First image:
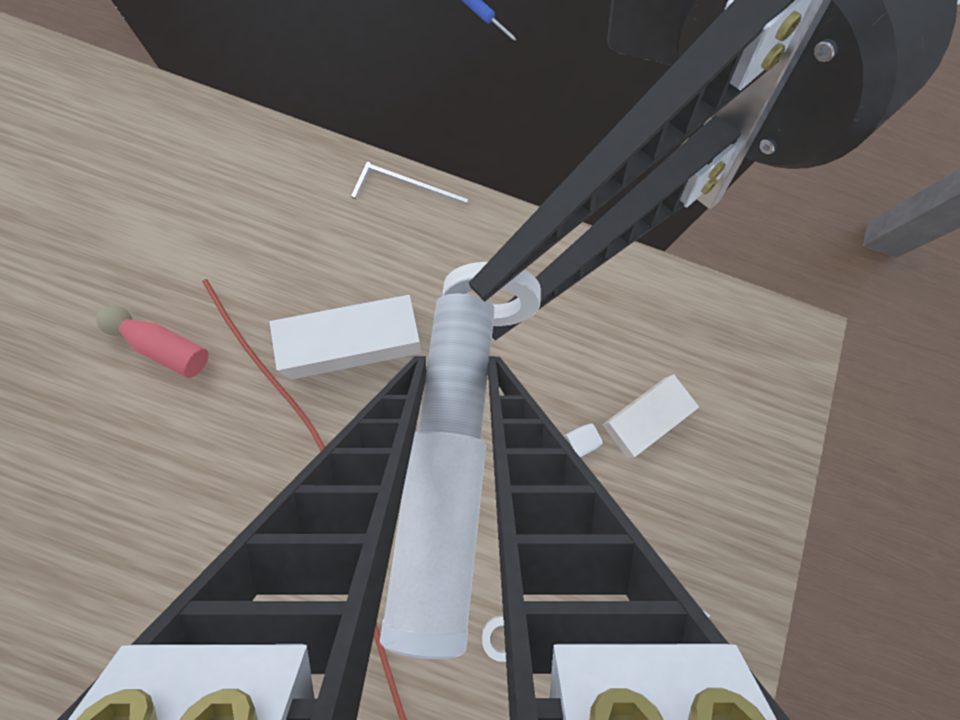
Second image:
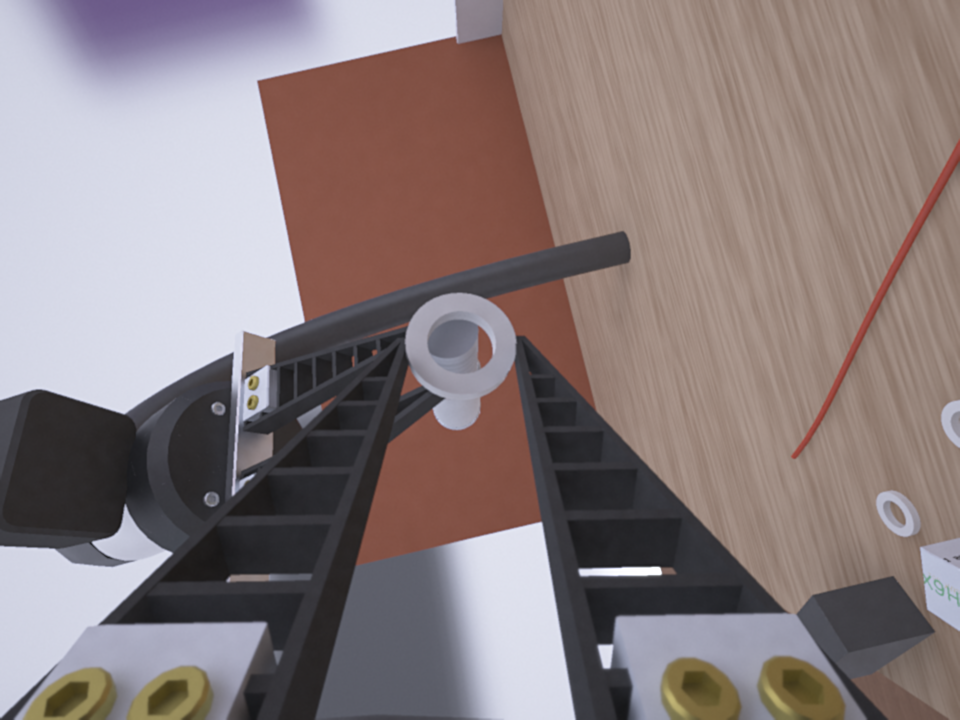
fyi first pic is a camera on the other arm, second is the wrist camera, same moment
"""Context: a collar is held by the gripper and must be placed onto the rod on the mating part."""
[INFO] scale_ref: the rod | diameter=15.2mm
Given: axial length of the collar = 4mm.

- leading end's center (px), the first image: (490, 303)
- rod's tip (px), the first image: (465, 306)
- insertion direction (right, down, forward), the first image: [-0.11, 0.95, -0.30]
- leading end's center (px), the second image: (460, 349)
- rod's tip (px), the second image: (447, 329)
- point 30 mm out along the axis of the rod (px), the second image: (440, 269)
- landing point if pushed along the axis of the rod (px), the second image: (460, 352)
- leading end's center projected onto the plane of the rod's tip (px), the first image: (490, 312)
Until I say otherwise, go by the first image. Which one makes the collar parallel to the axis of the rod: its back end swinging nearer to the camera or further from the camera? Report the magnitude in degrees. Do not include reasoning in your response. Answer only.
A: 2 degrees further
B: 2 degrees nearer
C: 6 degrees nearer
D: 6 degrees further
C
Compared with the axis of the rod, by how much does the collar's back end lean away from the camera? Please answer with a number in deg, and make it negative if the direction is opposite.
6
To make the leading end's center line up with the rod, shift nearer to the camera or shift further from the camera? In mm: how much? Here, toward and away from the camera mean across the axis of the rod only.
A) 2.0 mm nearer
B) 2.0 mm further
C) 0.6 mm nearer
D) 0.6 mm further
A
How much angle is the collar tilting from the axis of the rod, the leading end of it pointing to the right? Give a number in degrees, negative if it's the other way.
2
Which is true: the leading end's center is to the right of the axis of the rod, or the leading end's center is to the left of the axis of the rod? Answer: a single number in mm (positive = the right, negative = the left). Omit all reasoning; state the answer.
6.5
